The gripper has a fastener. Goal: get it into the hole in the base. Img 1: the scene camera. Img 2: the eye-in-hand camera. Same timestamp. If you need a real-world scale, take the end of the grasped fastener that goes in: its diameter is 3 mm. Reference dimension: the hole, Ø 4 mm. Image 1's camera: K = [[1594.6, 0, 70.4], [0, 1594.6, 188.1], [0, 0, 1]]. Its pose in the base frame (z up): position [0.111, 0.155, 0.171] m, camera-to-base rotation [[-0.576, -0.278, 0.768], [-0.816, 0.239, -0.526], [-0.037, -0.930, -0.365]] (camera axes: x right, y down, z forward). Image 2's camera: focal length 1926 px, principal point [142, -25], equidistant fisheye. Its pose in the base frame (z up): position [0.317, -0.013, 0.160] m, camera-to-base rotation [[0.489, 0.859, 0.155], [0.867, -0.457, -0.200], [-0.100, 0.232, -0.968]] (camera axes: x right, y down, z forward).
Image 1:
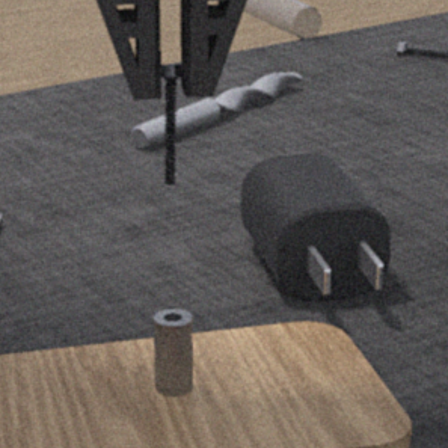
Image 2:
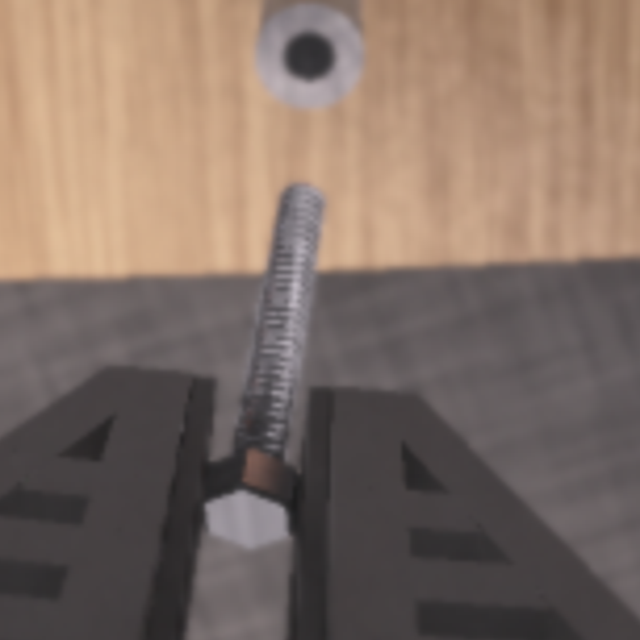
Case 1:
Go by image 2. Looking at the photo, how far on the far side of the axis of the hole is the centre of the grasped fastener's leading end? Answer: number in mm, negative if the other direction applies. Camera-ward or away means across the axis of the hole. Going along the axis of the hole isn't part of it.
1

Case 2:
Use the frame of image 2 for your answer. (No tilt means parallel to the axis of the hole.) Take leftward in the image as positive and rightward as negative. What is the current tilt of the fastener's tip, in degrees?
-4°

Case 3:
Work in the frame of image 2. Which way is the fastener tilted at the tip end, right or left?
Right

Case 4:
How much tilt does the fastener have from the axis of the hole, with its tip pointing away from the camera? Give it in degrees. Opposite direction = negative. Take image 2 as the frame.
-21

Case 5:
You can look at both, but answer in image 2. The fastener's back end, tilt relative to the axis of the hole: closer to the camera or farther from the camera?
Farther
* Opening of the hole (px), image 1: [173, 317]
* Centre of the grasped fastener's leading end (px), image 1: [170, 186]
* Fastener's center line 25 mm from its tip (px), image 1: [171, 65]
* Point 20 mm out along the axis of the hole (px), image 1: [171, 230]
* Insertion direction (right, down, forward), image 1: [0.04, 0.93, 0.36]
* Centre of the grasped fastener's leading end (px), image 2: [302, 199]
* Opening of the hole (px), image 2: [309, 56]
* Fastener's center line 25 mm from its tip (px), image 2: [247, 518]
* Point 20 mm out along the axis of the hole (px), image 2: [303, 140]
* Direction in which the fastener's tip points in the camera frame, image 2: [0.17, -0.57, 0.81]
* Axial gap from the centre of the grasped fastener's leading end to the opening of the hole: 30 mm
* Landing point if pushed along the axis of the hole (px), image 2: [310, 64]
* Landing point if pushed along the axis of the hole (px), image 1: [171, 316]

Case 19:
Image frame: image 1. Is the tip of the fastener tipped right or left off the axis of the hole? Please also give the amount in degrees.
Left, 1 deg
